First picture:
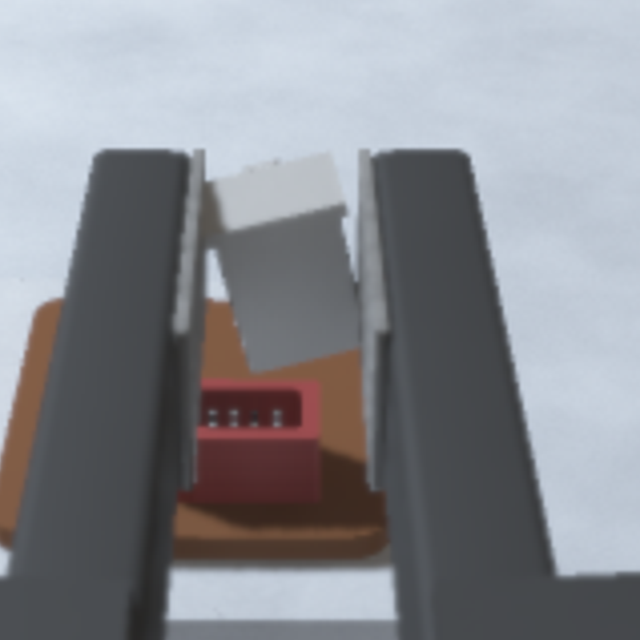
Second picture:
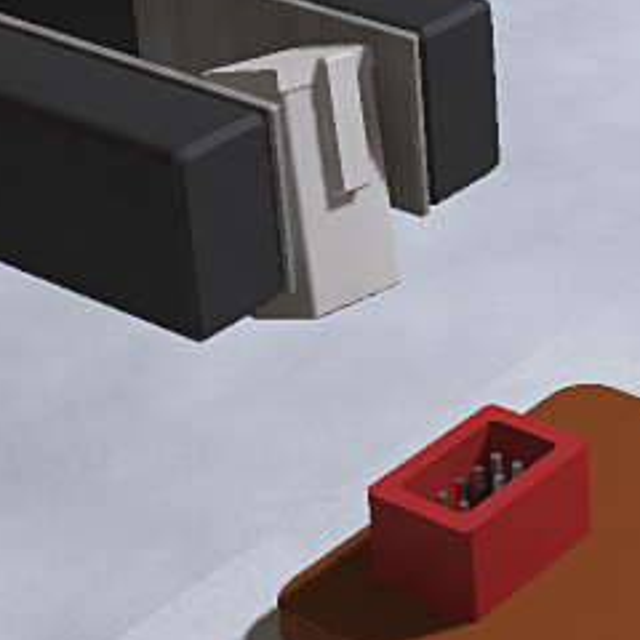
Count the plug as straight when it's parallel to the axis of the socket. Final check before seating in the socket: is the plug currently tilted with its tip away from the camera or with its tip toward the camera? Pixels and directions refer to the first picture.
It is tilted with its tip 15° away from the camera.

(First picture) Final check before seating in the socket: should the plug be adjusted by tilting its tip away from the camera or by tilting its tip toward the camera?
It should be adjusted by tilting its tip 15° toward the camera.

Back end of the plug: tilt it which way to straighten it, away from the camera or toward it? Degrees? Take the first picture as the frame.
Away from the camera, 15°

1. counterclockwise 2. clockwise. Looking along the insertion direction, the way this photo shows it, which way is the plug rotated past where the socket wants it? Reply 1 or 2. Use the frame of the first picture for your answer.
1

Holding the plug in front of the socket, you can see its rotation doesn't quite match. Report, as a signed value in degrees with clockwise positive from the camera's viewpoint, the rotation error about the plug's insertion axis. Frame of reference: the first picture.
-8 degrees

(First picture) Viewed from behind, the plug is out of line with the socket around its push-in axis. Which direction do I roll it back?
Clockwise

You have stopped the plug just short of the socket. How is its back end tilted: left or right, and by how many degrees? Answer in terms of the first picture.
Left, 10°

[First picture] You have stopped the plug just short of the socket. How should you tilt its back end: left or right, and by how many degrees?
Right, 10°

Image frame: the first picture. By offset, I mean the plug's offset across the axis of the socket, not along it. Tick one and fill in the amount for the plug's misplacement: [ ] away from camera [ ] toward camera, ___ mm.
Toward camera, 10.5 mm

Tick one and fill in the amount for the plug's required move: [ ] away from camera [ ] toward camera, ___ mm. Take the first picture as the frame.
Away from camera, 10.5 mm

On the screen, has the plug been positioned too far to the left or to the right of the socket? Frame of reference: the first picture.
It has been positioned too far to the right.

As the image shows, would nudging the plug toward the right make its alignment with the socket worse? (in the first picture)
Yes

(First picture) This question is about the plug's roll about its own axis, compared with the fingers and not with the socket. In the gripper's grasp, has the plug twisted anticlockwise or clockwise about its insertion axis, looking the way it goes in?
Anticlockwise
